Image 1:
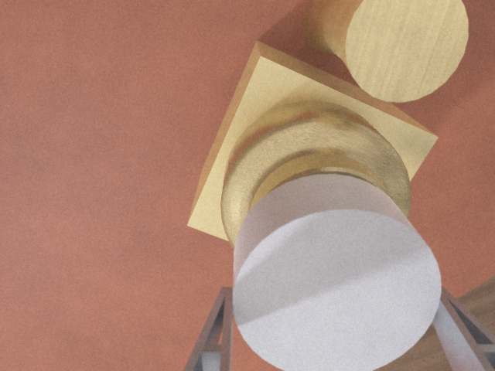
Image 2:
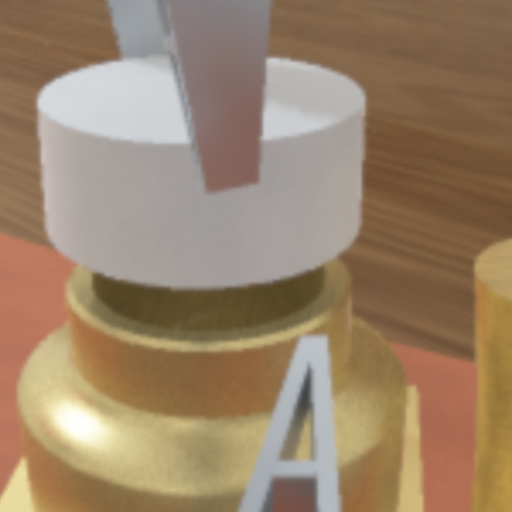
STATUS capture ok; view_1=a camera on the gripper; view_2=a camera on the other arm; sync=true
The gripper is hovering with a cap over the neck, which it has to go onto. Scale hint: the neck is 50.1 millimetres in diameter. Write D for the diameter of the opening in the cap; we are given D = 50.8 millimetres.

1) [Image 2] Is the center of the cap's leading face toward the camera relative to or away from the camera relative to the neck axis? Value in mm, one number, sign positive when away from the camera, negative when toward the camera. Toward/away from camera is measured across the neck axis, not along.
2.6
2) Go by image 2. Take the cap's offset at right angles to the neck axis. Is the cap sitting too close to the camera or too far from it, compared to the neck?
Too far
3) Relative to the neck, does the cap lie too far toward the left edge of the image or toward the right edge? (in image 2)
It lies too far toward the left edge.
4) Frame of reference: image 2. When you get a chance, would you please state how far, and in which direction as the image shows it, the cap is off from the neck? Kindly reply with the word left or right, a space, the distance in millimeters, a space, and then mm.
left 0.7 mm
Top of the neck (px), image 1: x=324, y=238
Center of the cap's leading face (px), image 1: x=321, y=254
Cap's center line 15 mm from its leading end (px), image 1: x=330, y=283
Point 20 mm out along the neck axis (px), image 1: x=336, y=274
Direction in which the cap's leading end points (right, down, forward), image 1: [-0.01, -0.40, 0.92]
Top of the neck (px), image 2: x=208, y=274
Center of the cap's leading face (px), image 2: x=203, y=218
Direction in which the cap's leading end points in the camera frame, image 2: [-0.01, 0.96, 0.28]
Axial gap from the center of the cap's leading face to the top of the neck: 9.6 mm
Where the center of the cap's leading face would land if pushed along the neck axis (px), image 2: x=204, y=268
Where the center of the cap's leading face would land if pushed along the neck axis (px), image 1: x=316, y=238
